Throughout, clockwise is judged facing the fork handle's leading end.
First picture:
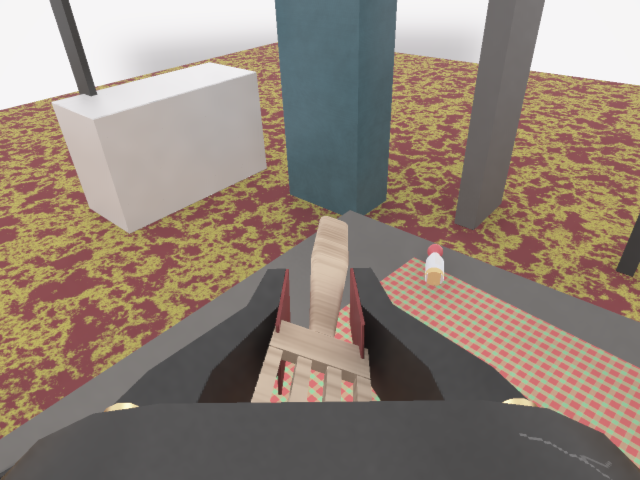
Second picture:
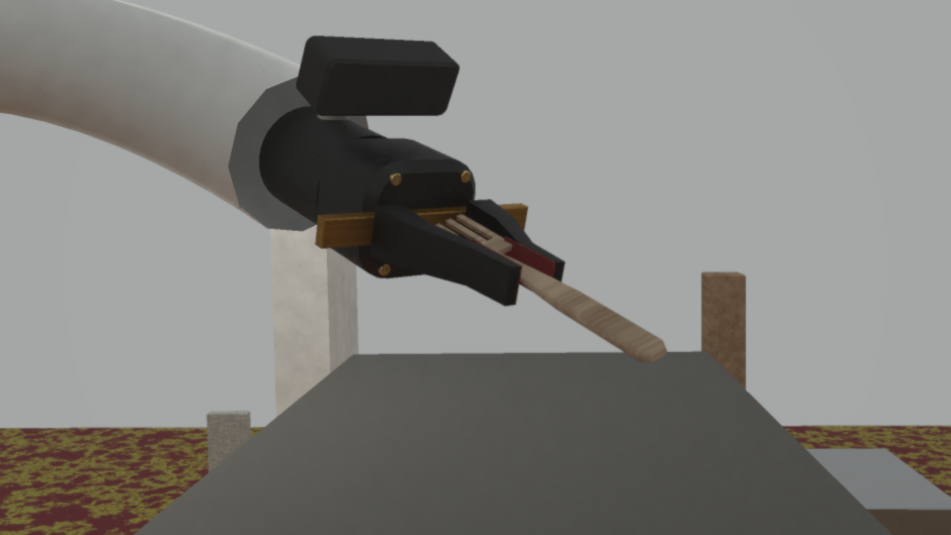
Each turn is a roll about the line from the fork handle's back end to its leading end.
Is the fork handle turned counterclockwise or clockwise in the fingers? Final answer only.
Counterclockwise

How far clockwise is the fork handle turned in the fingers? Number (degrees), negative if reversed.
-20

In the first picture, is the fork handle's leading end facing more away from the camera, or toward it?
Away
